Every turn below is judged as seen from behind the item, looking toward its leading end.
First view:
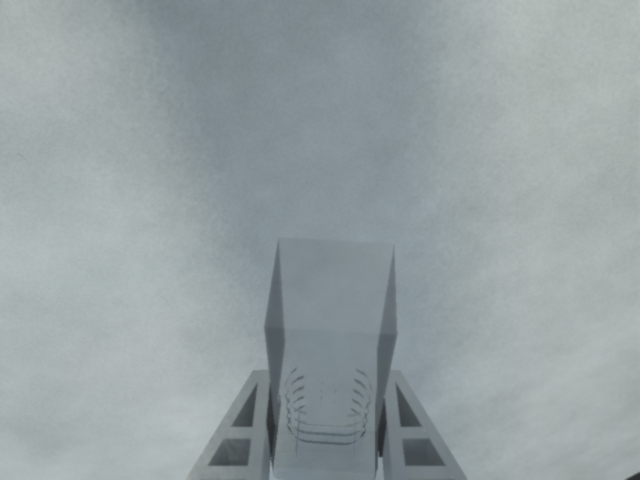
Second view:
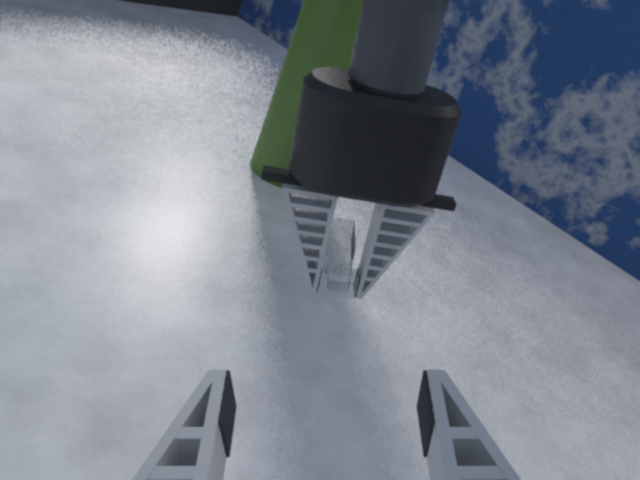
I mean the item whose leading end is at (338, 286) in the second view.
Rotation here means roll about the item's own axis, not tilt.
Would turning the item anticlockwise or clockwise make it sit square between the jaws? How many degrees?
anticlockwise, 3°
